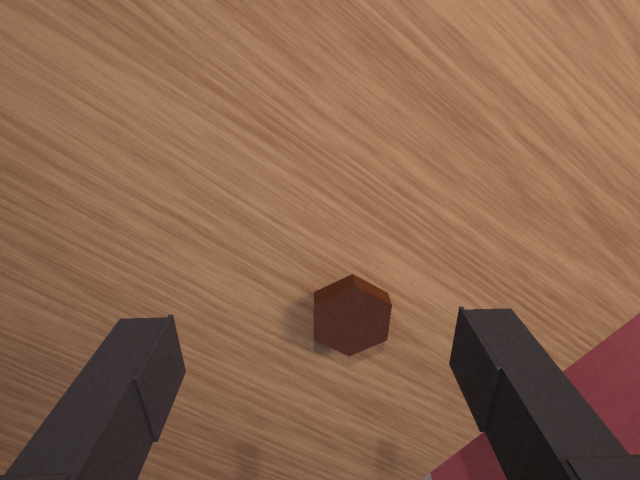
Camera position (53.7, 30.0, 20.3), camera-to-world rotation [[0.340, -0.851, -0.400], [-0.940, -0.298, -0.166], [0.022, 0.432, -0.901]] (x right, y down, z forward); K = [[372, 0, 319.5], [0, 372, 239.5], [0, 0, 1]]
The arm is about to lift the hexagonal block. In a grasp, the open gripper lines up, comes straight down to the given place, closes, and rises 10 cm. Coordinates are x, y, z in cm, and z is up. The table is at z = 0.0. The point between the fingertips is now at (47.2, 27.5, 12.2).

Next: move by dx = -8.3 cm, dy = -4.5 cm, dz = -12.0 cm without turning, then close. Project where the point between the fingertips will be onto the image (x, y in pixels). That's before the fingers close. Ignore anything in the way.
(335, 328)

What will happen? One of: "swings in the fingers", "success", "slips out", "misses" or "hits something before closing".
success
